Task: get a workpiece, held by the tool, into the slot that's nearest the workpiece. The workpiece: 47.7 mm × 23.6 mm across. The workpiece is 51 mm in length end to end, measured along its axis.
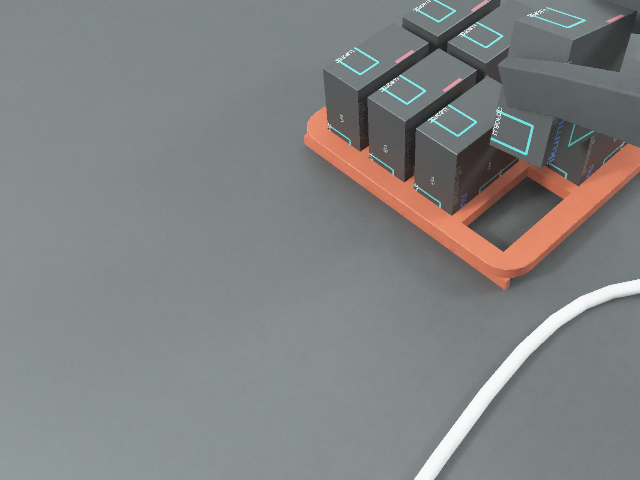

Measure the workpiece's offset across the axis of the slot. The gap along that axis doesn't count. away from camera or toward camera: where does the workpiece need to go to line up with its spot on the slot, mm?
away from camera, 3.9 mm
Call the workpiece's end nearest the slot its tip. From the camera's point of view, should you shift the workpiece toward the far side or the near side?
The far side
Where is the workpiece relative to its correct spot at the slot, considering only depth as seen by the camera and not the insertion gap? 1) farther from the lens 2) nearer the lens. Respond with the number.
2
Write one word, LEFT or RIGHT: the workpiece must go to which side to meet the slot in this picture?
LEFT
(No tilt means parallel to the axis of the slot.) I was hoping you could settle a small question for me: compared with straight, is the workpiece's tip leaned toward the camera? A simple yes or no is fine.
Yes
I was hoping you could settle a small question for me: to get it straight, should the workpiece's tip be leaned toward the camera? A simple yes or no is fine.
No
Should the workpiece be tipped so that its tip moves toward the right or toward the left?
Its tip should move toward the right.
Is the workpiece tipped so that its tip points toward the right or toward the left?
Its tip points toward the left.
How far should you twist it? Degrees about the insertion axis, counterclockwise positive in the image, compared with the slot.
-3
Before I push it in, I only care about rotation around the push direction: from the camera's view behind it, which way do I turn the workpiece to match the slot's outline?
Clockwise
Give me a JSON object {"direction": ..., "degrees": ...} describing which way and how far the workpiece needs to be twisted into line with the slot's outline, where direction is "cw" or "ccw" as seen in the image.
{"direction": "cw", "degrees": 3}
